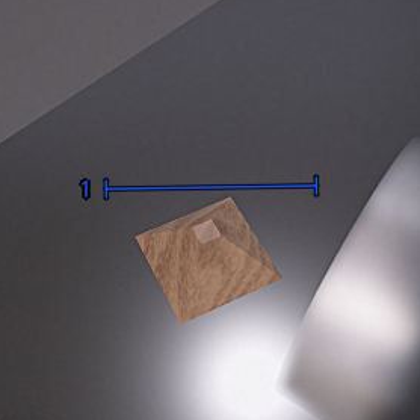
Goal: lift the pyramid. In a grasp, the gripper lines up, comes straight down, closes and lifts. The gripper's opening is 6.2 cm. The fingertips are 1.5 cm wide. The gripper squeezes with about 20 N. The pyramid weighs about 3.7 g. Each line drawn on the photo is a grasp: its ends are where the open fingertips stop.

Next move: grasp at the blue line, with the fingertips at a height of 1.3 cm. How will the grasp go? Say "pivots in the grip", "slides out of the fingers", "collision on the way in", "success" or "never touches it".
never touches it
